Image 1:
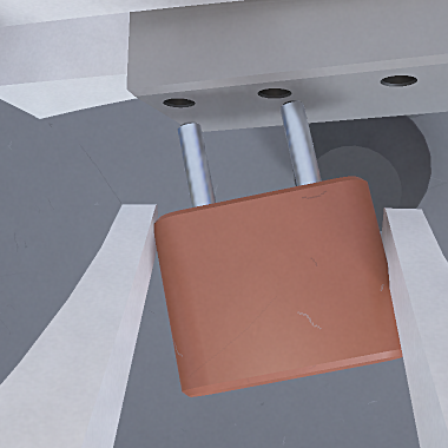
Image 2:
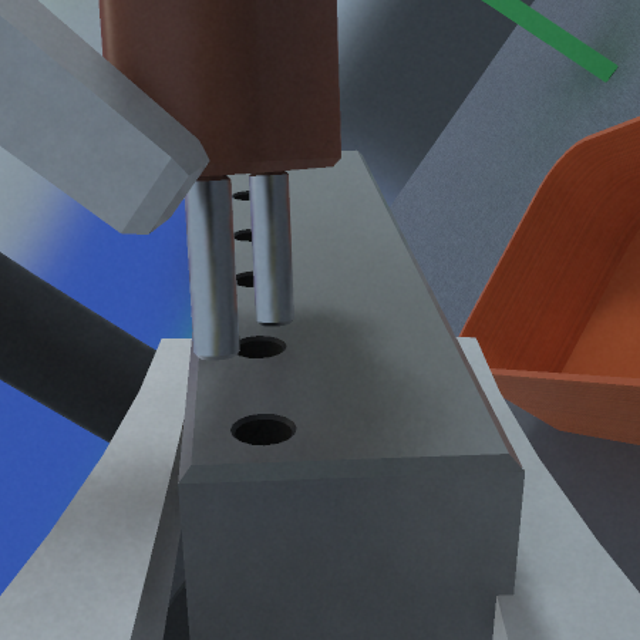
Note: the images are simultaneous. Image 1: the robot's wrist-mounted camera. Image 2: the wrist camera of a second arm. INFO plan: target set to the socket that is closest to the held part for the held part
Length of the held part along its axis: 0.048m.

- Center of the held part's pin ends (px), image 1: (239, 114)
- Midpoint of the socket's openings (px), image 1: (225, 98)
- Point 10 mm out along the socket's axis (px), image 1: (224, 151)
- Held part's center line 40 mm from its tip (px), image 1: (285, 331)
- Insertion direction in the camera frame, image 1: [0.03, -0.99, 0.15]
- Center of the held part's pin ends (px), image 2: (248, 339)
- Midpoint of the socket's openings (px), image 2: (260, 384)
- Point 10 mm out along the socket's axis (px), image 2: (257, 293)
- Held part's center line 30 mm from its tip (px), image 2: (233, 38)
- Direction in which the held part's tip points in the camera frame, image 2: [0.05, 0.98, 0.19]
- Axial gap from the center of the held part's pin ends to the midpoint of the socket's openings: 3.7 mm
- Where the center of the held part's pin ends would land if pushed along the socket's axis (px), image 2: (249, 371)
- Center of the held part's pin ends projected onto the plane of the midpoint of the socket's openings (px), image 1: (240, 95)
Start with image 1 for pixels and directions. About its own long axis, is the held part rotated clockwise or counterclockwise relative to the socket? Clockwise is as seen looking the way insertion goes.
Clockwise
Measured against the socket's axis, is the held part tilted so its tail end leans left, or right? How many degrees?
Right, 12.4°
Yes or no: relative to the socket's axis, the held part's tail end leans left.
No
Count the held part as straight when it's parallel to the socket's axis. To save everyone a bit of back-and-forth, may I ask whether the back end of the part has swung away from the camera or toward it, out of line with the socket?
Toward
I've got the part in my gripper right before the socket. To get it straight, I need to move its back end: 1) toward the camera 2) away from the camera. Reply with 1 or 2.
2
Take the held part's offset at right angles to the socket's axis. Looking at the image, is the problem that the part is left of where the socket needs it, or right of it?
It's right of it.
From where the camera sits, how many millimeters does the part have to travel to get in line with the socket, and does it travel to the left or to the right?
2.6 mm, to the left
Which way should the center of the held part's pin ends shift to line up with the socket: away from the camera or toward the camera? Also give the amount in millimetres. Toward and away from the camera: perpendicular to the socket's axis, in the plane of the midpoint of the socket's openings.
Away, 2.2 mm
